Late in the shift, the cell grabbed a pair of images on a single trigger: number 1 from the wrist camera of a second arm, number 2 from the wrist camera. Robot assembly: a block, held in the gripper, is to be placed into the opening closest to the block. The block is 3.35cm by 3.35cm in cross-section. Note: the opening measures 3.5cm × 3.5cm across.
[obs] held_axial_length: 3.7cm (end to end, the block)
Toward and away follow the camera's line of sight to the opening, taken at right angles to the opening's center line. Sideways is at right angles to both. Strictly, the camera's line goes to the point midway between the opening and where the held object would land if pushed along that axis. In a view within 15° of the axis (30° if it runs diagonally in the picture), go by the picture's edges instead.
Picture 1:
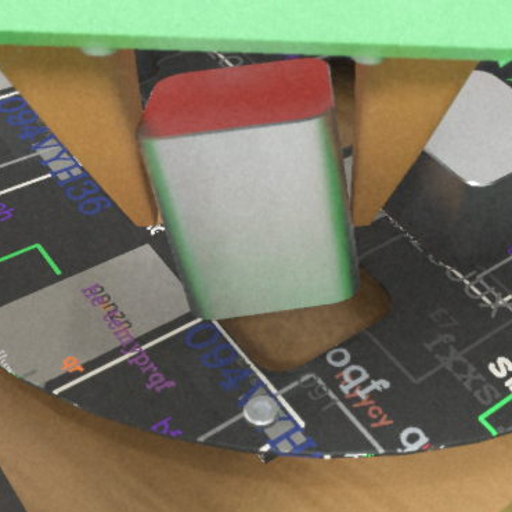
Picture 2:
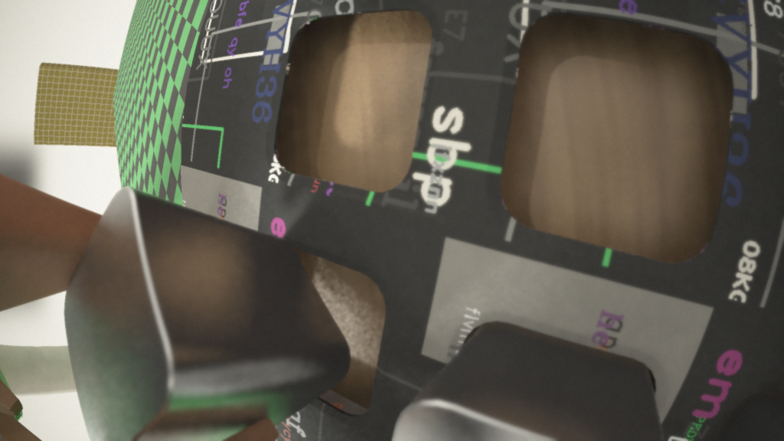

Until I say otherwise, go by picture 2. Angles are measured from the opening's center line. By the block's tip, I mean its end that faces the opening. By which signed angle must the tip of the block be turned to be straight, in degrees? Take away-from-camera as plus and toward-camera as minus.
-13°

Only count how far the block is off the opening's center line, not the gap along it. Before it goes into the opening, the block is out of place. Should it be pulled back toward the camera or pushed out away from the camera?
Pulled back

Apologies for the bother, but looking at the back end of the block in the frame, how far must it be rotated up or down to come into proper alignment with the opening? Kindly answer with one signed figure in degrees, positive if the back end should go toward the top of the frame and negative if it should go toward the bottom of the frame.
-14°

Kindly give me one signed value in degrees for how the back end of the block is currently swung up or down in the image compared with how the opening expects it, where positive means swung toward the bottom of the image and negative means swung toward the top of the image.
-14°

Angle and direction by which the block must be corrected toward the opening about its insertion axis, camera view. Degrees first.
34° counterclockwise

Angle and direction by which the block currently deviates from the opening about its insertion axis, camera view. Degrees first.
34° clockwise

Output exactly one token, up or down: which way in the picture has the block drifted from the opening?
up

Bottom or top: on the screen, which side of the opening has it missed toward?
top

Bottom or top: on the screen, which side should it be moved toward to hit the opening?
bottom
